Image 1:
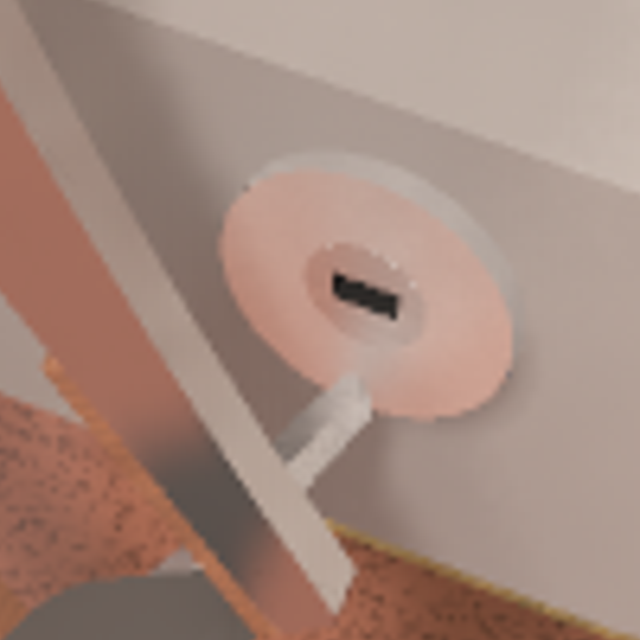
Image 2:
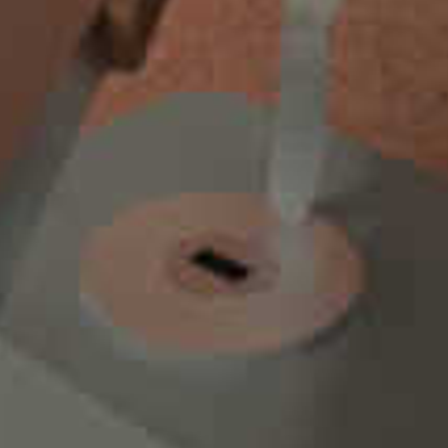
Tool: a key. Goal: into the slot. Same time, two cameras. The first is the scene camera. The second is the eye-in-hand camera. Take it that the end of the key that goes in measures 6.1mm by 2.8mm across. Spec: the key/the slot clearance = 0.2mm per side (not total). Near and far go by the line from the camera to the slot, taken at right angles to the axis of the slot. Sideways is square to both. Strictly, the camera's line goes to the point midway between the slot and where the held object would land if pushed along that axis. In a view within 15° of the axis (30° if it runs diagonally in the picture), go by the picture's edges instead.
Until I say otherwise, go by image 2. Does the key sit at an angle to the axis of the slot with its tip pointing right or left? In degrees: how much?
left, 3°

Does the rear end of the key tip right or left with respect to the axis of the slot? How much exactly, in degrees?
right, 3°

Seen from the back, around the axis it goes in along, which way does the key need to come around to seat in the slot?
Clockwise

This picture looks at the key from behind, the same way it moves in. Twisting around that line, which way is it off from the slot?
Counterclockwise.

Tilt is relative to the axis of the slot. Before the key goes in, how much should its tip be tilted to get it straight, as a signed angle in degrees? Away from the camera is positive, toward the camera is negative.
-7°

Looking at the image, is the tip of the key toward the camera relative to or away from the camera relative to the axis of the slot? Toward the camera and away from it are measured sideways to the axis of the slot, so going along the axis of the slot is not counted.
away

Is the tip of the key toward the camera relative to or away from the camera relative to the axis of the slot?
away

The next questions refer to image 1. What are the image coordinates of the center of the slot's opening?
(365, 296)

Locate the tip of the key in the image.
(356, 387)

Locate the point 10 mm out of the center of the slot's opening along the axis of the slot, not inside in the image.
(316, 369)

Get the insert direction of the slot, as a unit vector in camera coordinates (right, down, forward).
[0.46, -0.59, 0.66]

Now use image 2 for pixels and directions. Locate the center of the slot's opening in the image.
(221, 265)

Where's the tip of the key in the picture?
(293, 217)

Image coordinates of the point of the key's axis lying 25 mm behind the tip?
(315, 23)

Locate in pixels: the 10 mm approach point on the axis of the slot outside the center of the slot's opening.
(221, 184)

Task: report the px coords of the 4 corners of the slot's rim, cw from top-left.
(186, 260), (207, 247), (256, 271), (235, 285)

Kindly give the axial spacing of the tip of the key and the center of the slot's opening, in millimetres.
0.4 mm

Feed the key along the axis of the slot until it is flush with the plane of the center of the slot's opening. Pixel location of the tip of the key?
(293, 219)

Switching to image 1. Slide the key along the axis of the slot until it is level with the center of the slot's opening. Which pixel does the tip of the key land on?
(358, 385)

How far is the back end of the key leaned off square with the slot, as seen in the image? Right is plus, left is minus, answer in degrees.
-7°

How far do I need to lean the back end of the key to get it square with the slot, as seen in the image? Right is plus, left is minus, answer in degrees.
7°
